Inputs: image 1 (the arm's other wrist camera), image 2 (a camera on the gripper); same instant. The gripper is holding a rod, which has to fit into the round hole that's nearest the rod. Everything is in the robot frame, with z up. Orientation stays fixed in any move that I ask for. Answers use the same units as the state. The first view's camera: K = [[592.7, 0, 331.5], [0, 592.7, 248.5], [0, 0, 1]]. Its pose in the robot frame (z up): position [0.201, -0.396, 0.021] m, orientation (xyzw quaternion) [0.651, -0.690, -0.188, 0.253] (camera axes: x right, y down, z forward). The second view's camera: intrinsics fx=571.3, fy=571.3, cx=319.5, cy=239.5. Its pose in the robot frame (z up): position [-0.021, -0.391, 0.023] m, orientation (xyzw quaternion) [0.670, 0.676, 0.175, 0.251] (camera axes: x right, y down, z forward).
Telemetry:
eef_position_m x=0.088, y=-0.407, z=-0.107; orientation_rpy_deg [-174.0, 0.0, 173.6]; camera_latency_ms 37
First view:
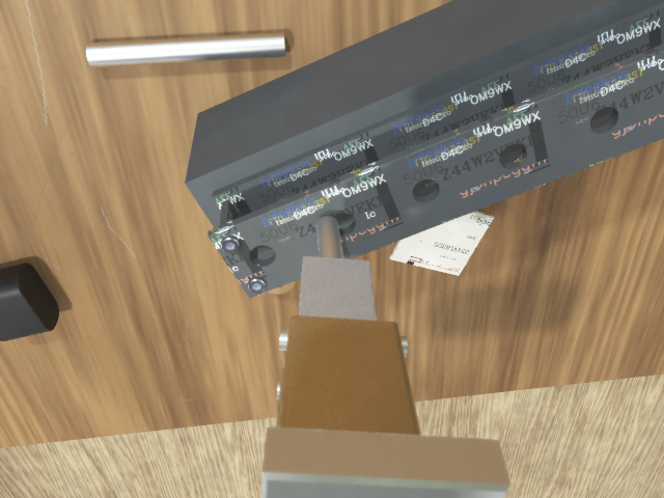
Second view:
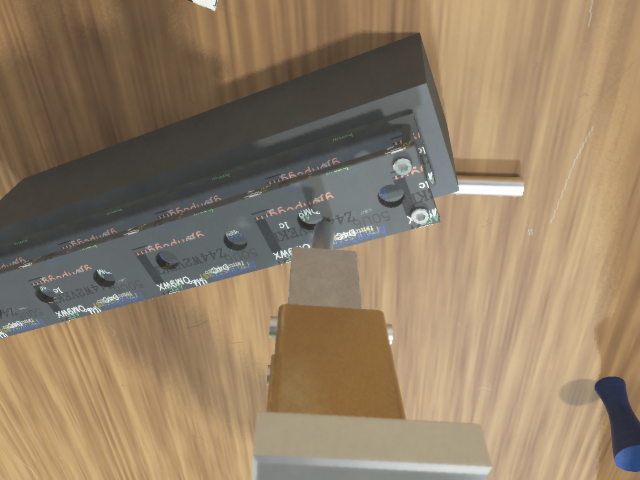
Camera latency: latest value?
37 ms
